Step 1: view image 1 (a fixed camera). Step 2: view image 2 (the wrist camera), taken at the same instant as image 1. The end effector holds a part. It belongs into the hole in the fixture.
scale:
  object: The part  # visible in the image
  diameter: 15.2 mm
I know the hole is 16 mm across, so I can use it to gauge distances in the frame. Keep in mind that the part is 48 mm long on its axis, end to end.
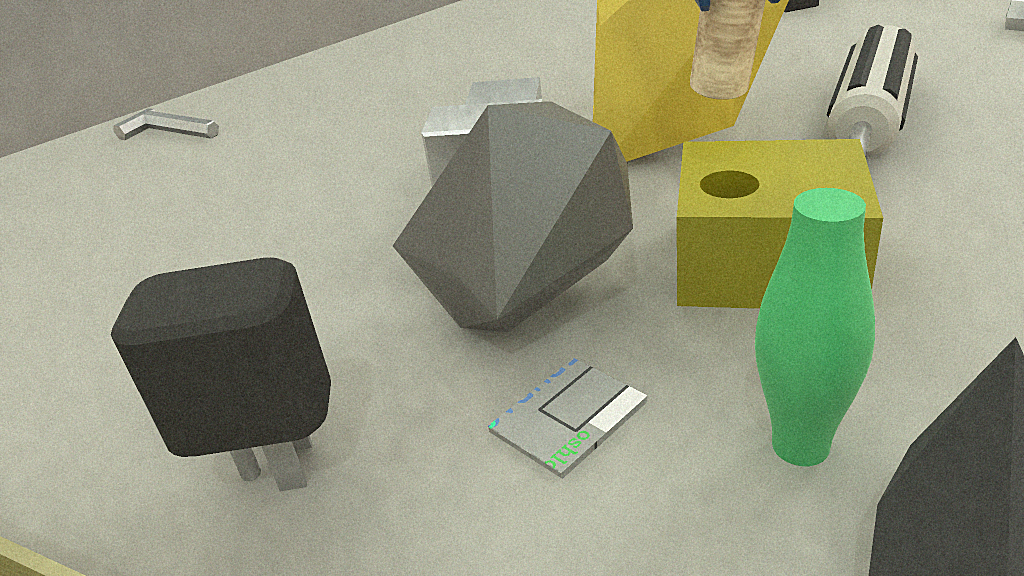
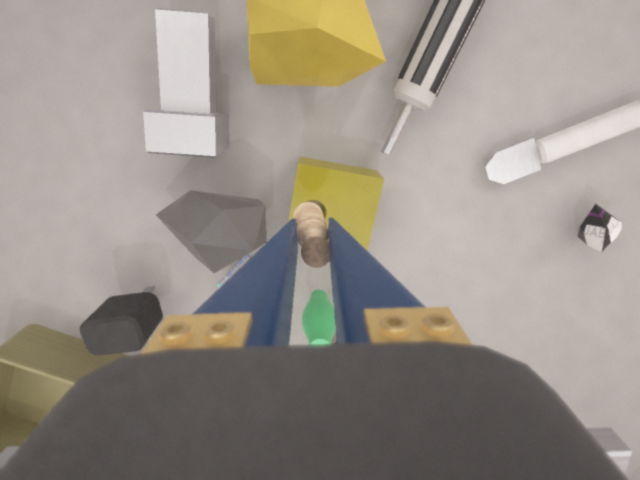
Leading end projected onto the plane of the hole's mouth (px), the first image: [716, 174]
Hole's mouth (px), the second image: [313, 212]
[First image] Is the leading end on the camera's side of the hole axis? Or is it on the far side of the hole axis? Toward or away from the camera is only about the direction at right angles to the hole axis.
Far side
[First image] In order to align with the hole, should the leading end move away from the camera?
No
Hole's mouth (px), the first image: [729, 184]
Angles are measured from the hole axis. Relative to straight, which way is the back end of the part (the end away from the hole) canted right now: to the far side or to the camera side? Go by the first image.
Camera side
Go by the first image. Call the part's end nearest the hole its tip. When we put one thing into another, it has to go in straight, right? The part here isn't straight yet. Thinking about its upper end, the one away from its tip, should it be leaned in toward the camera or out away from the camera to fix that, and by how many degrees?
Out away from the camera, 5 degrees.
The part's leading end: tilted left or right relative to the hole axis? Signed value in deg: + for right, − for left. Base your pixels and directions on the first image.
-7
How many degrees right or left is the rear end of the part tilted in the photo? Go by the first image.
7° right.
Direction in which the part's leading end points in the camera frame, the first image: [0.02, 0.75, 0.66]
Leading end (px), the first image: [718, 86]
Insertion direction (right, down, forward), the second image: [-0.01, -0.33, 0.94]
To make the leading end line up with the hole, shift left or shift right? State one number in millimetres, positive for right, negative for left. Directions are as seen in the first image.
3.6
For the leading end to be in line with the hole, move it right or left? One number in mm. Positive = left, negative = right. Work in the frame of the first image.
-3.6
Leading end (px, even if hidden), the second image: [307, 215]
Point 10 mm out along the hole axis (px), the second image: [312, 217]
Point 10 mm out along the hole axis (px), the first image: [730, 151]
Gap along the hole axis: 26.3 mm
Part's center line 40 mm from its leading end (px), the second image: [316, 250]
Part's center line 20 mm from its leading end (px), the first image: [731, 13]
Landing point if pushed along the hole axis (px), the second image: [308, 203]
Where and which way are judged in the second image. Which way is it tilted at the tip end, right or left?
left
